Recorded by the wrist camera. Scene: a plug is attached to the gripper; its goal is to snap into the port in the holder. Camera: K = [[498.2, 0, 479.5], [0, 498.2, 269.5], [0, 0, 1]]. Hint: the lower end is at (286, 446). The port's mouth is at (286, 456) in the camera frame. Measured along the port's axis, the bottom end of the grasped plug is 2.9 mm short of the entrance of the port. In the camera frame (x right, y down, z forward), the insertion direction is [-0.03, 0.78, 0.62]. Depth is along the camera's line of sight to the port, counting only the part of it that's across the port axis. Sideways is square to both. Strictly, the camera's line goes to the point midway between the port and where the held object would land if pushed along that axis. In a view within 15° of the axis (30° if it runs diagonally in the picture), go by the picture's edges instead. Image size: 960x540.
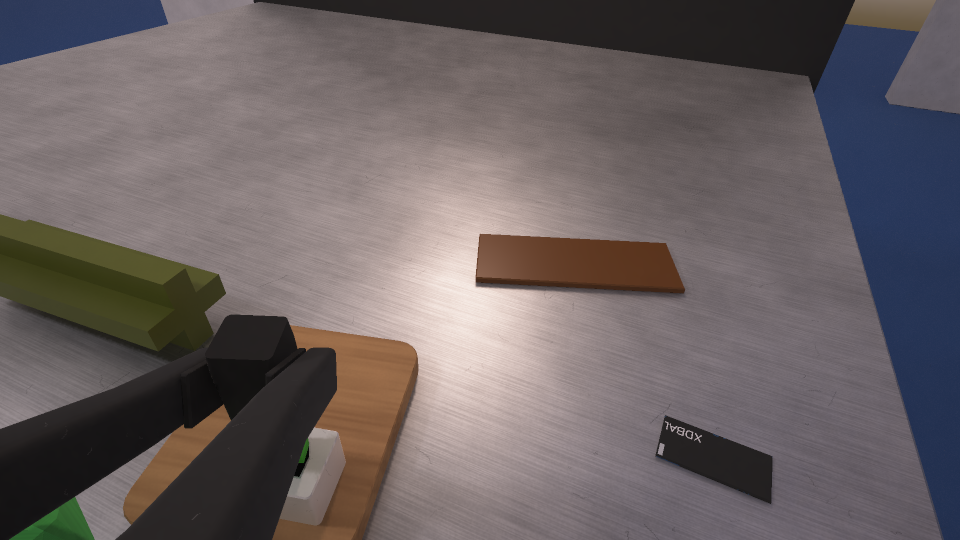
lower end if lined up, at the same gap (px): (283, 451)
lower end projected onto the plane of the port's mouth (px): (288, 452)
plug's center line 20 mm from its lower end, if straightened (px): (269, 404)
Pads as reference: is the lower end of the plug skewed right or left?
left
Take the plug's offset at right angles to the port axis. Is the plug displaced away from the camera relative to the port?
Yes
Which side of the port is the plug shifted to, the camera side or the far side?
The far side, 1.0 mm.
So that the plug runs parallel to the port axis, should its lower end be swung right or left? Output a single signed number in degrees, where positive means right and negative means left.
1
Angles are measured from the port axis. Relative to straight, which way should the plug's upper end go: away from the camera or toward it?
Its upper end should go away from the camera.
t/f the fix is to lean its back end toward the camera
false
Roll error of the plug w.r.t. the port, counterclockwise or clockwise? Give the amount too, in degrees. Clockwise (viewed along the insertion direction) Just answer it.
counterclockwise, 10°
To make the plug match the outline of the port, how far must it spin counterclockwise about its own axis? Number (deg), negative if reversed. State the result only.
-10
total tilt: 2°
